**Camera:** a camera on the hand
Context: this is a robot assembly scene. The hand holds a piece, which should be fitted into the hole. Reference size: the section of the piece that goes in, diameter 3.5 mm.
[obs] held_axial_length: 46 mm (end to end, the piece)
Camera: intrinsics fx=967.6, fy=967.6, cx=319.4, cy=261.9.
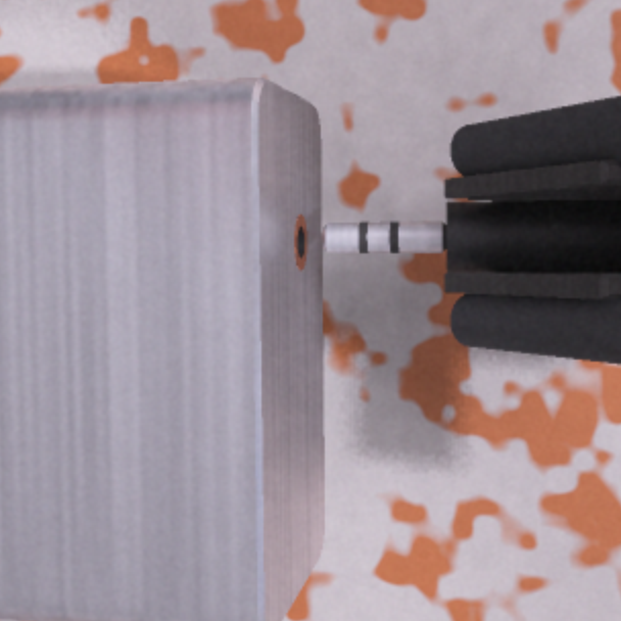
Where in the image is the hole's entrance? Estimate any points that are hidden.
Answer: (300, 242)
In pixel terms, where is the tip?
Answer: (323, 237)
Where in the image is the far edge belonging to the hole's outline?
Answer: (304, 242)
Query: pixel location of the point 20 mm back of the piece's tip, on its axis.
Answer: (501, 236)
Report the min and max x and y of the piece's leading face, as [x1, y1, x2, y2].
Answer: [321, 227, 325, 248]
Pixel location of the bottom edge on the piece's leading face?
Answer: (323, 248)
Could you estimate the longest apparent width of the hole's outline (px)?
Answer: 33
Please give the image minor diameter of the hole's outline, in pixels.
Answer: 7
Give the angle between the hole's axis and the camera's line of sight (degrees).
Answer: 77
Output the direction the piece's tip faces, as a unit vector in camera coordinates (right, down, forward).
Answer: [-0.99, 0.00, 0.17]
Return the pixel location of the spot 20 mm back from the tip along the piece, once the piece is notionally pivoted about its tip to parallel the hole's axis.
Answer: (501, 237)
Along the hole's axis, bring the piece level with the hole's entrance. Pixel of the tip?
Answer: (299, 238)
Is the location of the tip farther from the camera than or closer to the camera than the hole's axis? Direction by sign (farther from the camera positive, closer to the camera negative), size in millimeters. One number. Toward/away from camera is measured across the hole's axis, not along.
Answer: -0.4
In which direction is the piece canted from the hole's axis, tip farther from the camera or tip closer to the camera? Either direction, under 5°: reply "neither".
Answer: neither
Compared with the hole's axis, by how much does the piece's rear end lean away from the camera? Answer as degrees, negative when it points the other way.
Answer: 2
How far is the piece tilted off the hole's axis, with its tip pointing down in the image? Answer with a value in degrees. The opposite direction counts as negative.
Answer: 0
